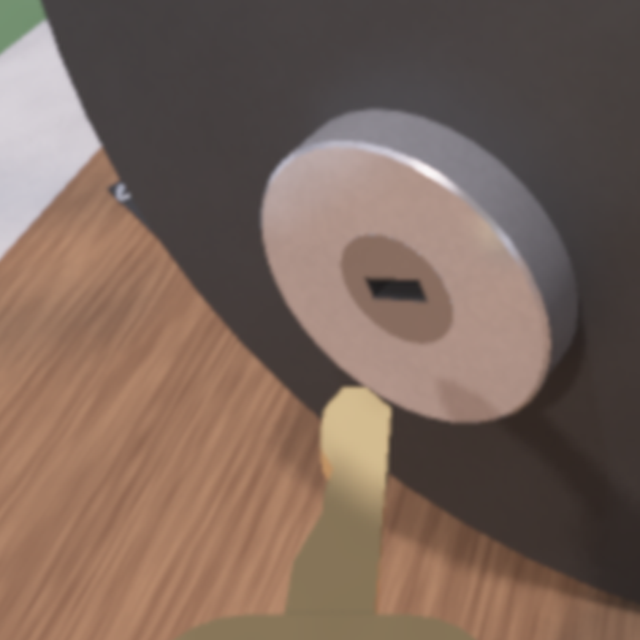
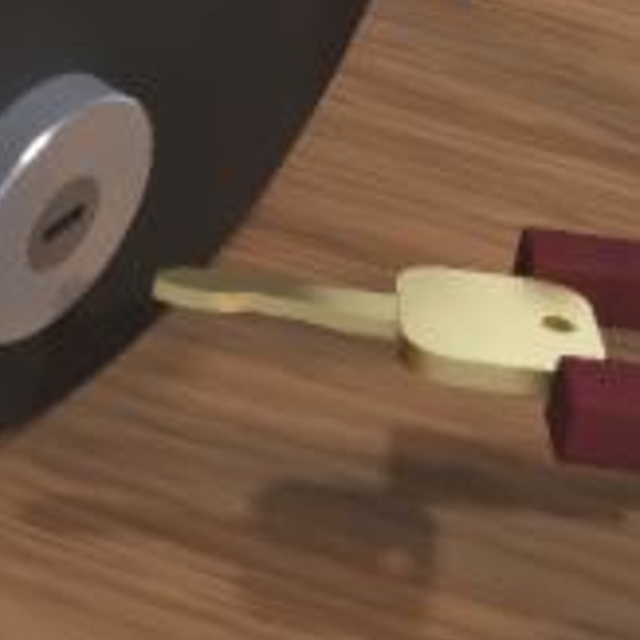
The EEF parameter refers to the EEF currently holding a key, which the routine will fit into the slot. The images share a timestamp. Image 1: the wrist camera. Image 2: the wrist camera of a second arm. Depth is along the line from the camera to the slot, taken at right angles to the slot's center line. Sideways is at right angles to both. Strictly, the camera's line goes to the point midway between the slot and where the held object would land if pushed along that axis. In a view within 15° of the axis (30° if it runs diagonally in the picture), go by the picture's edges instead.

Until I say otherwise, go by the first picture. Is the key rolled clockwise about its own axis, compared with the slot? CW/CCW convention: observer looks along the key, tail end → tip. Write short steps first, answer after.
Across its tip, its midline runs from [344, 398] to [366, 398]
Matched to the slot, that would run from [345, 401] to [365, 395]
So it's rolled about 19° clockwise
Answer: Yes

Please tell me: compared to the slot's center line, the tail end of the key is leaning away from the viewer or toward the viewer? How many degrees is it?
Toward, 27 deg

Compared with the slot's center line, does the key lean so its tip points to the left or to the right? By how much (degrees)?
Left, 19 deg
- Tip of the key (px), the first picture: [355, 398]
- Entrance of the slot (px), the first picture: [396, 289]
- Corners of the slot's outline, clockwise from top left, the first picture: [364, 276], [419, 279], [428, 302], [373, 298]
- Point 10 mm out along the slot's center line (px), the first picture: [333, 358]
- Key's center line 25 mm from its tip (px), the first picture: [330, 616]
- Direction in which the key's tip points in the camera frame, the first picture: [0.00, -0.34, 0.94]
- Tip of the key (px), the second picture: [155, 283]
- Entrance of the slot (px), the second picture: [63, 224]
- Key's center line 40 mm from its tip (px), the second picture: [516, 332]
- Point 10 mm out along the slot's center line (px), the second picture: [133, 269]
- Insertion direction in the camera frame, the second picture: [-0.76, -0.44, 0.48]
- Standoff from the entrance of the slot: 11.5 mm
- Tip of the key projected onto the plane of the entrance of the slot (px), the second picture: [75, 232]
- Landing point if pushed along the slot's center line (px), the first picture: [425, 315]

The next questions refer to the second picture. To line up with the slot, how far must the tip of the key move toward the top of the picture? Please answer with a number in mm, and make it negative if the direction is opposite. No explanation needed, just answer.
0.1

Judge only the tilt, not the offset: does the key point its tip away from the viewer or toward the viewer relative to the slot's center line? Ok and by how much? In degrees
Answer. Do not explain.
Toward, 22 deg

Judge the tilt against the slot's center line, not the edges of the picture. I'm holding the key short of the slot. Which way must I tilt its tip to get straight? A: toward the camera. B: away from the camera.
B
